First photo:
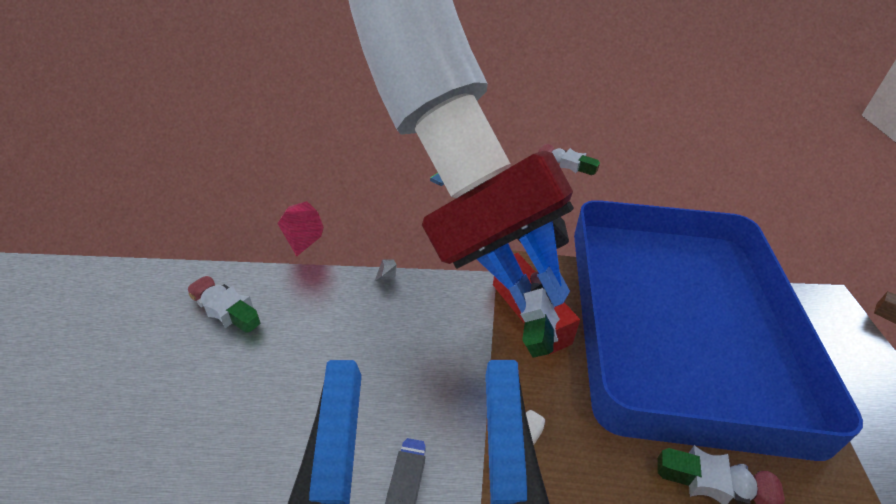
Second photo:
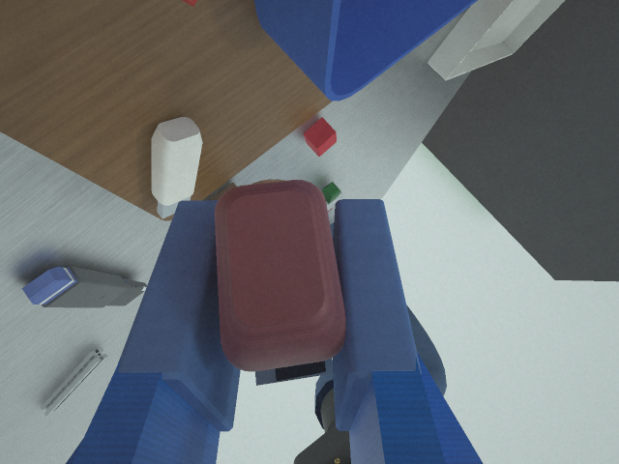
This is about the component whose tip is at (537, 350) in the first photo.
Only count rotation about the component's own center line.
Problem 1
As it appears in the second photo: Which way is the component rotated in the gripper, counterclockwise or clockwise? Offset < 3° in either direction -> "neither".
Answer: counterclockwise
